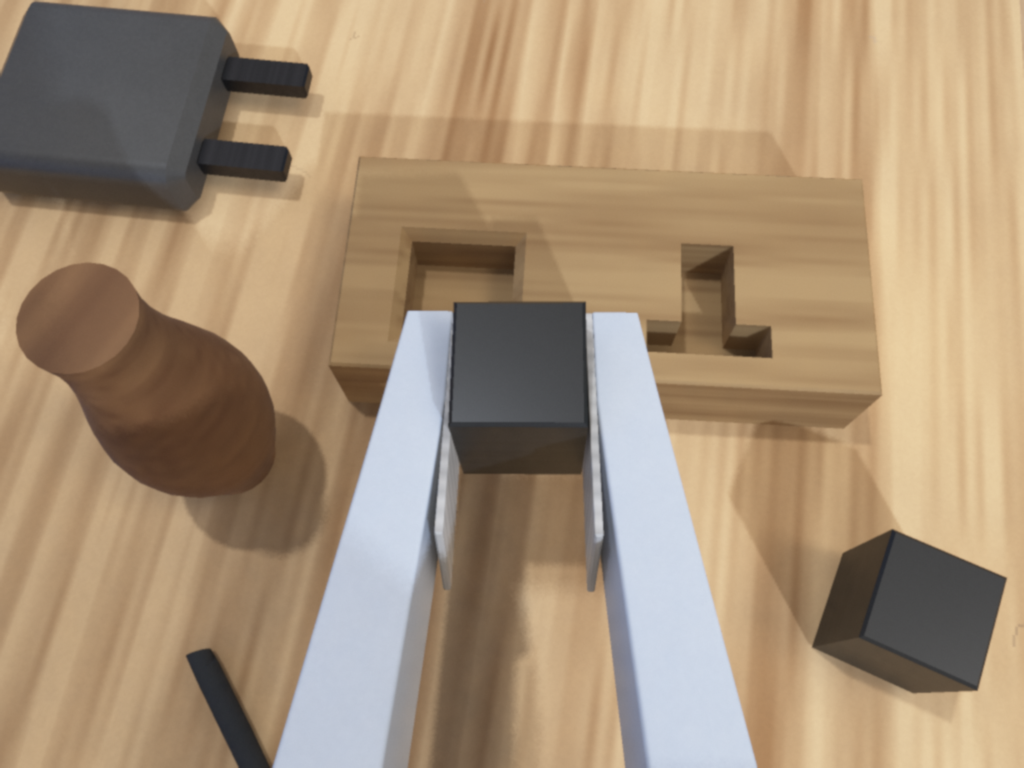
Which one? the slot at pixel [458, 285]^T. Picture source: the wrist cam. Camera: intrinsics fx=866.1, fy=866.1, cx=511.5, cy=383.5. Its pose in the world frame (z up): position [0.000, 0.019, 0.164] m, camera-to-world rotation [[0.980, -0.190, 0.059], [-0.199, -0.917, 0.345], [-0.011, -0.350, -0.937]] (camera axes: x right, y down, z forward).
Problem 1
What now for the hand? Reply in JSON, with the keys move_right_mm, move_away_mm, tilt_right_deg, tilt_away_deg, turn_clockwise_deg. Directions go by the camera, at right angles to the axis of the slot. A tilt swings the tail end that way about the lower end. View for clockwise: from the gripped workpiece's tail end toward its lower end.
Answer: {"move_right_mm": -8.9, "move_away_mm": 30.4, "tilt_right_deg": 1, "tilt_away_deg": -1, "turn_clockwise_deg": 3}
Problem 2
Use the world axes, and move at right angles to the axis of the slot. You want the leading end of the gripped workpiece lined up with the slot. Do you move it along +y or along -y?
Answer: +y
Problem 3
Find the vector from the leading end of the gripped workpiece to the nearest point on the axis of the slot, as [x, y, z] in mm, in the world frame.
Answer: [-5.7, 31.1, 0.0]
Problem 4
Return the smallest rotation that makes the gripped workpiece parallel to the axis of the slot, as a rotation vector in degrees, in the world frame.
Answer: [1, 1, 0]
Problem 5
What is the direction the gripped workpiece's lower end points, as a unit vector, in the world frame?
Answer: [0.02, -0.02, -1.00]
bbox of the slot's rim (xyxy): [399, 236, 515, 337]
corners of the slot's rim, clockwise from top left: (410, 236), (515, 241), (509, 337), (399, 332)
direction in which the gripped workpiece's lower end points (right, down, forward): [0.04, 0.37, 0.93]
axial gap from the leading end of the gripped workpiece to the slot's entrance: 10 mm
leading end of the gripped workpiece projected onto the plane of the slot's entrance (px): (522, 437)
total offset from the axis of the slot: 32 mm
